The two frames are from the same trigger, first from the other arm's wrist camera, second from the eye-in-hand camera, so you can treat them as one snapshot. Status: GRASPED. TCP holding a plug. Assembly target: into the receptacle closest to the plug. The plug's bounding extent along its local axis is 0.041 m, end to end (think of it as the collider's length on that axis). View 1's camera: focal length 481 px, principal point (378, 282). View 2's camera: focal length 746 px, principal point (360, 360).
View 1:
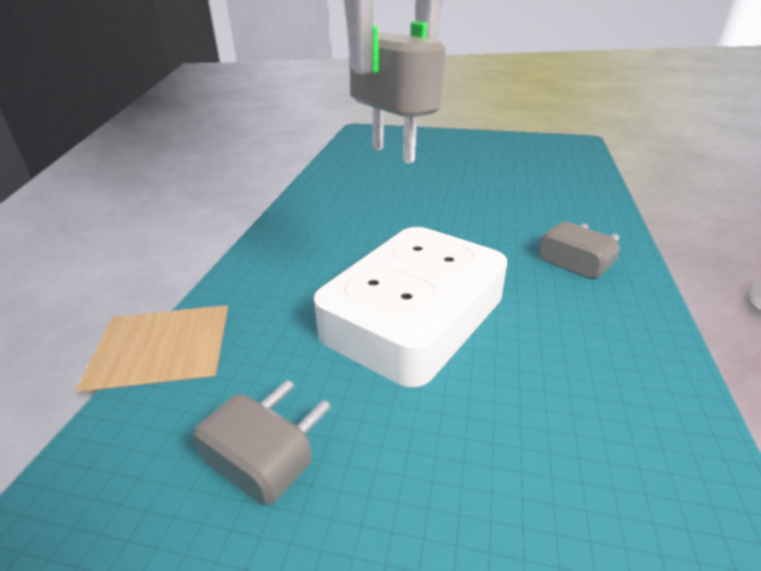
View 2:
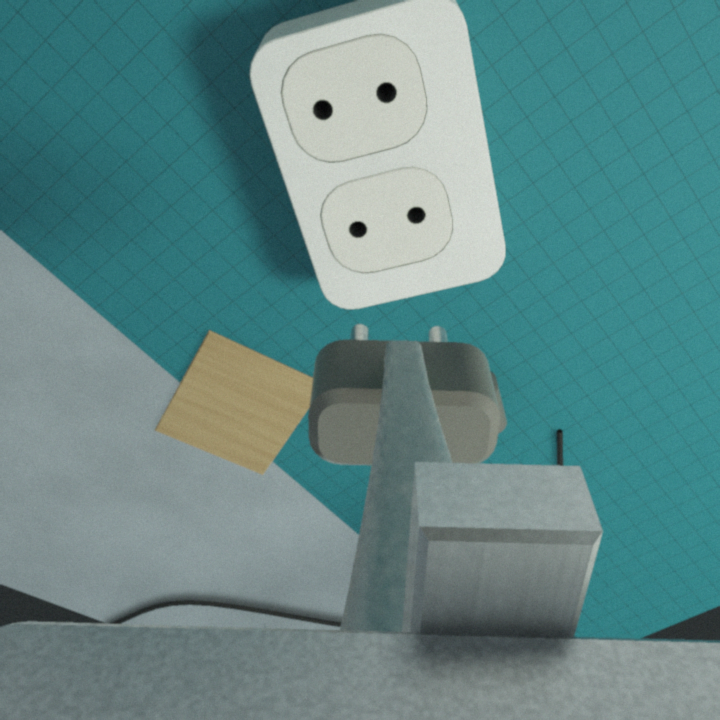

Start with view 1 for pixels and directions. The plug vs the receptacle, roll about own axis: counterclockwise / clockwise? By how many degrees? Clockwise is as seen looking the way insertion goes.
clockwise, 16 degrees
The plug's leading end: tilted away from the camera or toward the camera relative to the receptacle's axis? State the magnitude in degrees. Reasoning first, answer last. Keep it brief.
If it were straight, the plug would be seen about 70° from end-on
It's seen about 72° from end-on
Its tail end leans 72 - 70 = 2° away from the camera, so its leading end points toward the camera
Answer: toward, 2 degrees
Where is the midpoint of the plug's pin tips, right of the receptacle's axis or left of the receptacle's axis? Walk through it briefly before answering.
Leading end at (392, 154), receptacle at (389, 289)
Gap along the axis ≈ 64.8 mm
Pushed straight in, it lands at (392, 290)
Its miss has a component of 3.0 px right
Scale that way ≈ 2.15 px/mm
Offset = 3.0 / 2.15 = 1.4 mm
Answer: right
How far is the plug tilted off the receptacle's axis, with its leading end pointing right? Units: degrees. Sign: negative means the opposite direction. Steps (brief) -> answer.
Leading end at (392, 154)
30 mm back along its center line: (394, 71)
If it were straight, that would be at (392, 71)
The difference has a component of 2.0 px right
At about 2.83 px/mm, that's 2.0 / 2.83 = 0.7 mm
Its tail end leans asin(0.7 / 30) = 1° that way, so its leading end points left
Answer: -1
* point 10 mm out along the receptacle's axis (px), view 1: (389, 271)
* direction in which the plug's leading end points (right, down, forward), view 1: [-0.01, 0.84, 0.54]
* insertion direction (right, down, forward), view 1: [0.02, 0.82, 0.57]
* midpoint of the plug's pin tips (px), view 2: (398, 331)
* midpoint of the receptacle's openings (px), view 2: (386, 222)
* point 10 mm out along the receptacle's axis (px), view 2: (387, 236)
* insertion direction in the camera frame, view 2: [0.01, -0.57, 0.82]
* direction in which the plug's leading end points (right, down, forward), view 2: [0.02, -0.54, 0.84]
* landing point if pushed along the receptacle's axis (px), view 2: (391, 221)
